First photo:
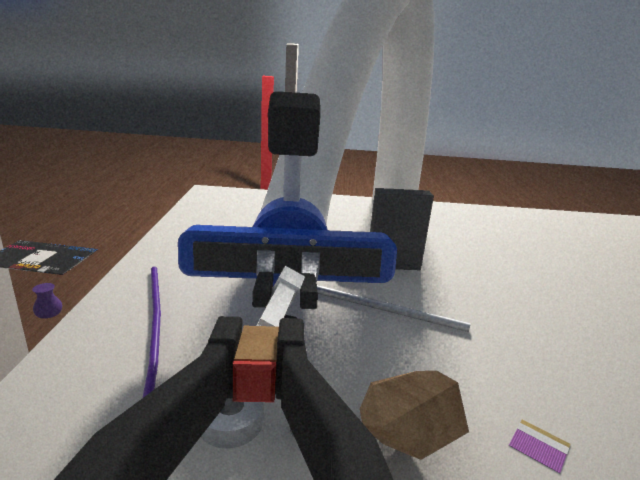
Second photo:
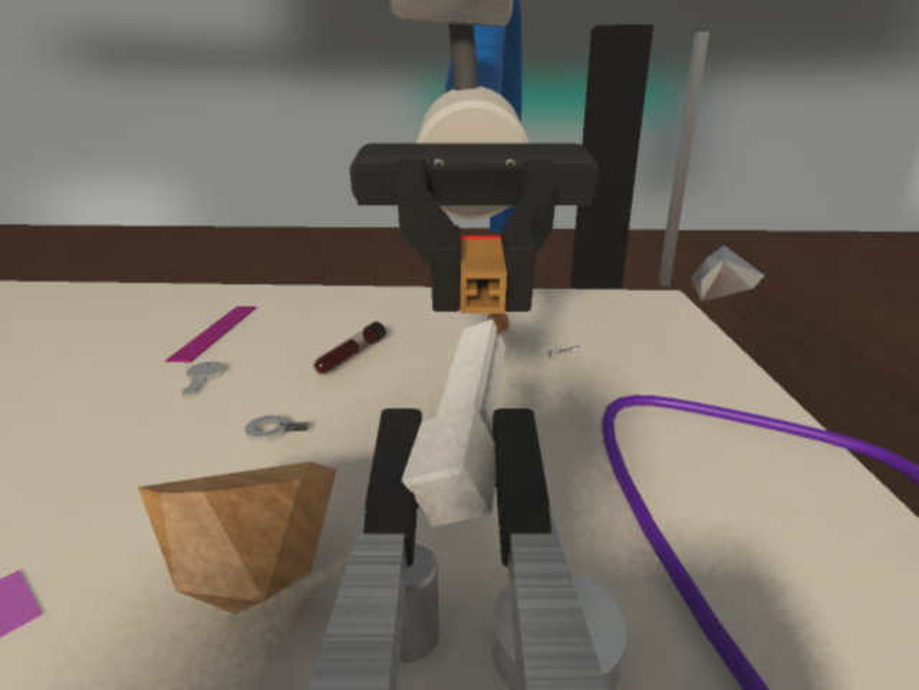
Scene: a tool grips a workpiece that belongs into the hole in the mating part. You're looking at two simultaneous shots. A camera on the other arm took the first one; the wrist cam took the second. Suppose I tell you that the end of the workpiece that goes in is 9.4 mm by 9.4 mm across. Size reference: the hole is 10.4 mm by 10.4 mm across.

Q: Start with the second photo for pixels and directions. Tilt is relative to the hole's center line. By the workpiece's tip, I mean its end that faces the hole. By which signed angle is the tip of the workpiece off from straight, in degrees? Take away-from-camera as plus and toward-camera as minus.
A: +4.1°
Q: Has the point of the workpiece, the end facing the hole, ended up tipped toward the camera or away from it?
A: Away from it
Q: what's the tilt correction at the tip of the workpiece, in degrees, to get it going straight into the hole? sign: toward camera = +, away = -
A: +4.1°
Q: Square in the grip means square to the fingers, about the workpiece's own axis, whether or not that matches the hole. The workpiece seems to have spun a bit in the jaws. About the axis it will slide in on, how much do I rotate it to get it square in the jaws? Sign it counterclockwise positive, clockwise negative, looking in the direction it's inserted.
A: -25.5°
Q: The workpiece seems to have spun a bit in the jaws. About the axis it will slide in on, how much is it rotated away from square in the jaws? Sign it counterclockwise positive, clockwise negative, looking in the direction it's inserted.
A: 25.5°
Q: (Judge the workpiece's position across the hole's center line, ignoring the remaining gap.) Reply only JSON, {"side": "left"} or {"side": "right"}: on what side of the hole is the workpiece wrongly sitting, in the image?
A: {"side": "left"}
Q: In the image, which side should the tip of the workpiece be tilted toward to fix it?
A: Left
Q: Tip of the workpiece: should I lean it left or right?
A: Left.
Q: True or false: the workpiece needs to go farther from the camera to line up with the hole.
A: False
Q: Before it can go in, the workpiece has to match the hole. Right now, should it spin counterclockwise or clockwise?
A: clockwise
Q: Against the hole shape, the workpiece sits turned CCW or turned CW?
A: CCW
